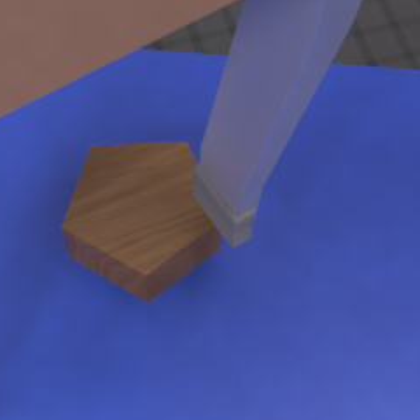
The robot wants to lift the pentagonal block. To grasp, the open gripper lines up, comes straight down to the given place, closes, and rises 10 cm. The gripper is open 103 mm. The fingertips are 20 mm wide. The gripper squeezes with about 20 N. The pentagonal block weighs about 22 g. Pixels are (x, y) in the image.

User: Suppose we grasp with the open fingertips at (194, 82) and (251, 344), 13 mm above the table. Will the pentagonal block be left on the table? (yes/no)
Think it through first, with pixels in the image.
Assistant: Way in: clear.
The fingers overlap it by 8 mm from their tips.
Width at the pads: 35 mm
Once gripped, the pads press on it about 20° from head-on.
Weight: about 22 g
Center of mass: (142, 216), 21 mm horizontally from the middle of where it's gripped
The pads can hold that.
Answer: no
